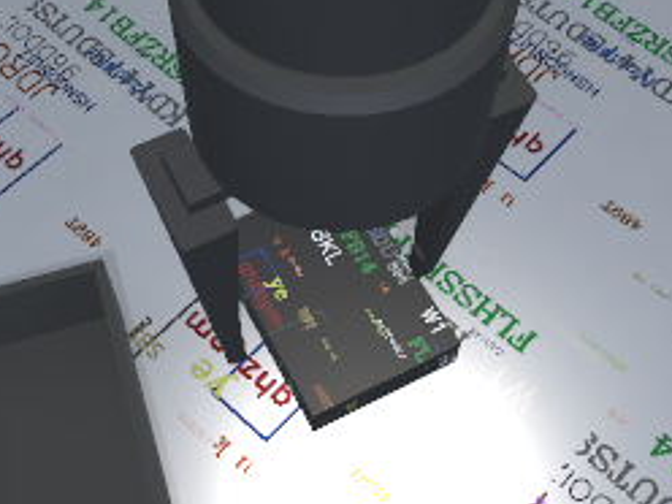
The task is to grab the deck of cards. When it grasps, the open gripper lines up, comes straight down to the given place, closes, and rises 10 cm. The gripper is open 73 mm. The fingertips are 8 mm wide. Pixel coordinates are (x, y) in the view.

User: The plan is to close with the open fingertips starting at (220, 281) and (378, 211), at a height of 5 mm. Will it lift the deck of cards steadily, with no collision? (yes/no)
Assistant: yes
